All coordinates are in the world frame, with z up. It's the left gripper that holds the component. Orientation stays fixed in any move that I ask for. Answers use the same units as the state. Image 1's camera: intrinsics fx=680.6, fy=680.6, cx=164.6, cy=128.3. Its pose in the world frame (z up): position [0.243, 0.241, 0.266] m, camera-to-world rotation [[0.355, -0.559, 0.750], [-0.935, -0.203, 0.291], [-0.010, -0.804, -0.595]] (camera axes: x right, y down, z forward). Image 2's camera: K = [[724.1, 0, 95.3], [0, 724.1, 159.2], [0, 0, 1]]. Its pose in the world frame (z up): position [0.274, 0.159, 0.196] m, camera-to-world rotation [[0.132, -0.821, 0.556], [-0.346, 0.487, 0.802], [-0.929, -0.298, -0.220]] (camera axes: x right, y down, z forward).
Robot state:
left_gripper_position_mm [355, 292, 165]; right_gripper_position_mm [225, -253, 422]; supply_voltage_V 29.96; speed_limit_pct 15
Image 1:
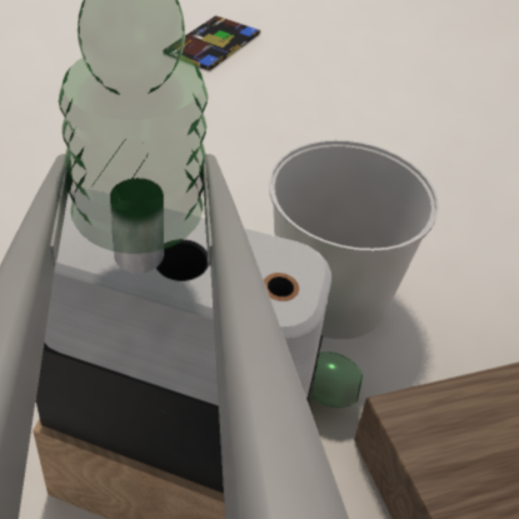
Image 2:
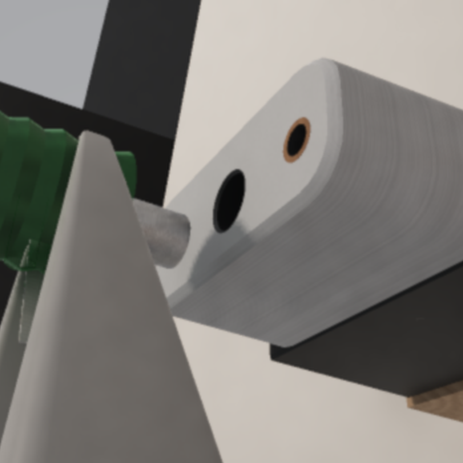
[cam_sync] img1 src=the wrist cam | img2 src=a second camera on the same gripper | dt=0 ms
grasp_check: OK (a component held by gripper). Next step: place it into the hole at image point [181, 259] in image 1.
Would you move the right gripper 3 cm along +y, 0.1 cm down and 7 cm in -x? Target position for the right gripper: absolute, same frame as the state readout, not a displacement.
[155, -223, 421]
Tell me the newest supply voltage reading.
29.96 V
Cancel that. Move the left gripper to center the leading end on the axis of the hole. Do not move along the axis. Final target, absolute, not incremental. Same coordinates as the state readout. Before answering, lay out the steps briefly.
Now at [355, 292, 165]
Move by [9, -8, 0]
x: 355 + 9 = 364
y: 292 - 8 = 284
z: 165 + 0 = 165
Answer: [364, 284, 165]
